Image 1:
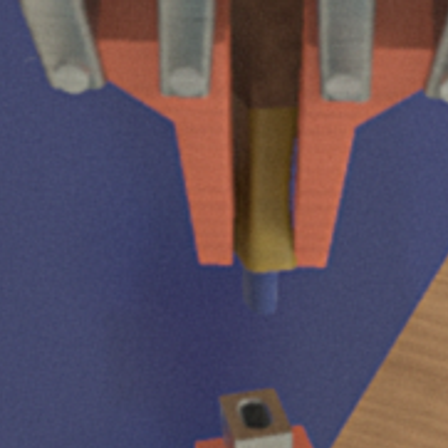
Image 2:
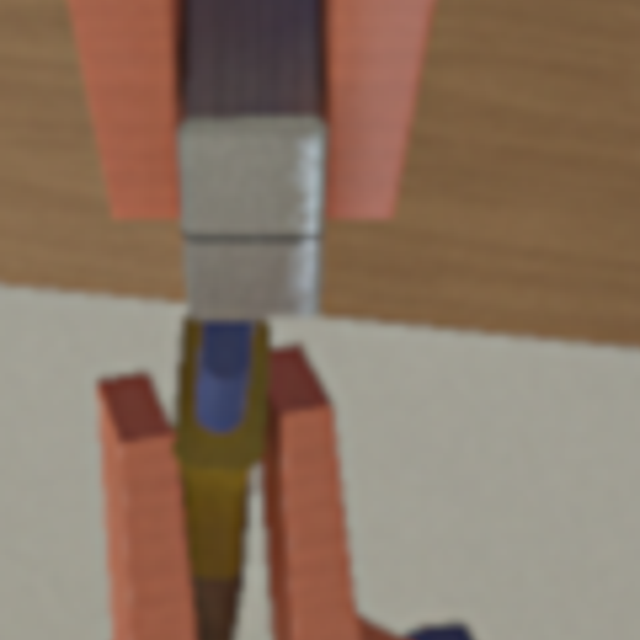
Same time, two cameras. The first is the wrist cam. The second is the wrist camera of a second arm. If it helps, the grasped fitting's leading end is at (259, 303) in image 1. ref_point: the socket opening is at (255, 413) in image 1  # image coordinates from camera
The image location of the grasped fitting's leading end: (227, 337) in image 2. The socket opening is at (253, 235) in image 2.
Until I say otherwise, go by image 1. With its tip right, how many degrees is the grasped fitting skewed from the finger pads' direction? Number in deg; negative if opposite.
0
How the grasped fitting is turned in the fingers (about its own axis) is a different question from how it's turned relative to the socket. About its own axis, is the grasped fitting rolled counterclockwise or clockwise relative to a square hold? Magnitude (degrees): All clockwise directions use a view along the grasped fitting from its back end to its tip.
counterclockwise, 17°
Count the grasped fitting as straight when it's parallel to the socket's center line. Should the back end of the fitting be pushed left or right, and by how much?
Left, 3°
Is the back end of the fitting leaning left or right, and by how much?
Right, 3°
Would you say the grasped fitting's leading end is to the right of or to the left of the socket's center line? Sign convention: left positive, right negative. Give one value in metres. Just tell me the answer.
-0.0018
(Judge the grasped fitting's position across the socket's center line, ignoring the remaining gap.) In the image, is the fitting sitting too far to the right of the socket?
Yes
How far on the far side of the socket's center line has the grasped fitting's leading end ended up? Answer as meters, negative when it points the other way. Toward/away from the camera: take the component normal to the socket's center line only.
0.0040
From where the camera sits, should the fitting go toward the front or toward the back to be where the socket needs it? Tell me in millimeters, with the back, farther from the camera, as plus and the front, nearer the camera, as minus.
-4.0 mm
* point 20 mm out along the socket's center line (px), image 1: (249, 320)
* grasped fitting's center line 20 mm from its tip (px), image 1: (261, 192)
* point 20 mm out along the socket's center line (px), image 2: (254, 364)
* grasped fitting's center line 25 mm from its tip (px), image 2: (214, 458)
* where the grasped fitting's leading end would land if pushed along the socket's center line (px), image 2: (223, 199)
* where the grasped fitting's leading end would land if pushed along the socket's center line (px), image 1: (263, 401)
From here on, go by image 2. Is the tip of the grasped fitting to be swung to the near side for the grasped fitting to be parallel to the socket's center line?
no
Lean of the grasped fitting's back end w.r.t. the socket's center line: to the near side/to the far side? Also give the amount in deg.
far side, 3°
